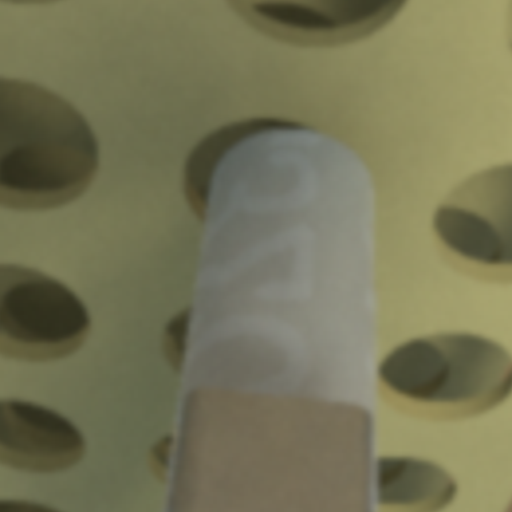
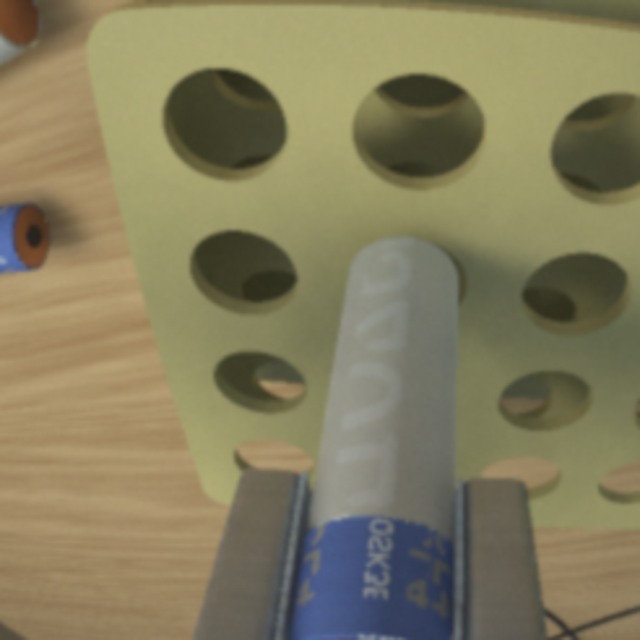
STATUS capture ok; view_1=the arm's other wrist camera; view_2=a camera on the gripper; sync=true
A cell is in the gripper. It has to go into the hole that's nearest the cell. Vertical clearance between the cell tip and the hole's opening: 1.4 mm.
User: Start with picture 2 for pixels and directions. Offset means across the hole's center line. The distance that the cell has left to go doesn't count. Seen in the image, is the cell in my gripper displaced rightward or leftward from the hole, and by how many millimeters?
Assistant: Leftward, 1.1 mm

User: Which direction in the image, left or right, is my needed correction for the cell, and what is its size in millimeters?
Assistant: Right, 1.1 mm

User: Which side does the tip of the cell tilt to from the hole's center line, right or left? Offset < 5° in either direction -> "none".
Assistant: none

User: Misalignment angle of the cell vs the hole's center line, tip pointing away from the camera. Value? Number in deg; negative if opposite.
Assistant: 0

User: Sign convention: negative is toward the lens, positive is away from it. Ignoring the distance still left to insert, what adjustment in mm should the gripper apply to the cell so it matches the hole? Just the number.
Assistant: 2.6

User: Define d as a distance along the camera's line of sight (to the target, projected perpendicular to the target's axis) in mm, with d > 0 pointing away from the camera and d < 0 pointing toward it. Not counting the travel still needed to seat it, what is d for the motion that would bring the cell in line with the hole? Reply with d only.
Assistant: 2.6
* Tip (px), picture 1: [292, 191]
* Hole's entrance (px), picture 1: [268, 186]
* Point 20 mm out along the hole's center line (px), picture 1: [256, 317]
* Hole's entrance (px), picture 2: [409, 285]
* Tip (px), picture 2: [403, 278]
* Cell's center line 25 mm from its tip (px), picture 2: [393, 392]
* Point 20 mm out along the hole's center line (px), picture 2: [404, 372]
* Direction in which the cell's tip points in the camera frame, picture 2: [0.07, -0.69, 0.72]
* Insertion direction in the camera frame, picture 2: [0.06, -0.69, 0.72]
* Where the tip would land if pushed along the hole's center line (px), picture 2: [404, 272]
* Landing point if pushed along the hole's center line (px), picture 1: [292, 183]
